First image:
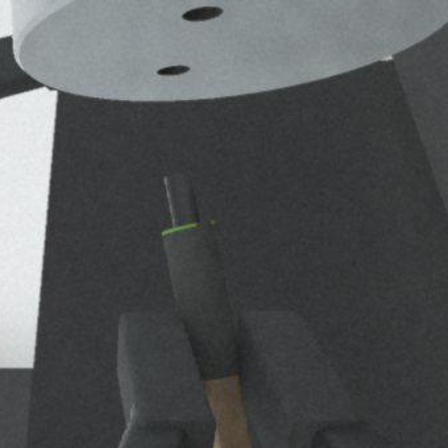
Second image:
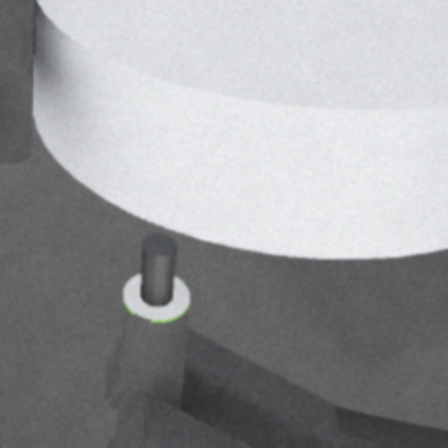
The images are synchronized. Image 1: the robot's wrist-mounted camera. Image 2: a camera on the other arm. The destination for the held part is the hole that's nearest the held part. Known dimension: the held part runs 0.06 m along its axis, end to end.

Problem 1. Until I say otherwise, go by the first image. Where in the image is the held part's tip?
(177, 175)

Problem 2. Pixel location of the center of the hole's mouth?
(173, 70)

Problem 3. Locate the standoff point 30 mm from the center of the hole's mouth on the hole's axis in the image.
(184, 270)

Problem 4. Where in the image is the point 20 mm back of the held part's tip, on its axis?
(202, 303)

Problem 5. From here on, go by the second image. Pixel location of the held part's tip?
(159, 244)

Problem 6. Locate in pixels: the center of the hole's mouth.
(188, 131)

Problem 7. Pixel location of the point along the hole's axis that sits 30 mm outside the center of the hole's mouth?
(175, 349)

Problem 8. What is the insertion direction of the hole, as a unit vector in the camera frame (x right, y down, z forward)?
[0.01, -0.93, -0.36]

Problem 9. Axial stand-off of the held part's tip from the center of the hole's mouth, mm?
15.2 mm

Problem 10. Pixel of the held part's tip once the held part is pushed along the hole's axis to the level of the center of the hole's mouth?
(165, 129)

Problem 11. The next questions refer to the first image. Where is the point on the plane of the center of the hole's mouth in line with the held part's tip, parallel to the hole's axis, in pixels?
(172, 75)

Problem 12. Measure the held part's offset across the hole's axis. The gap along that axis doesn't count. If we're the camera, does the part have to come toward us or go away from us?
toward us

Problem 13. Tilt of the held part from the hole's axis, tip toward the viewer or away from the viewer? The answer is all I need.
Toward

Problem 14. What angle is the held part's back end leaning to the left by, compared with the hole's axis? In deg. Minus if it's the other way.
-8

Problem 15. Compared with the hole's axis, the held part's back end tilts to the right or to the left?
Right

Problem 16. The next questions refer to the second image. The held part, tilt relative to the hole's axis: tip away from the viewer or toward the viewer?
Toward

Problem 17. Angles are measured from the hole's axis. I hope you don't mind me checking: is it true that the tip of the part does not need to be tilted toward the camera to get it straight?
Yes
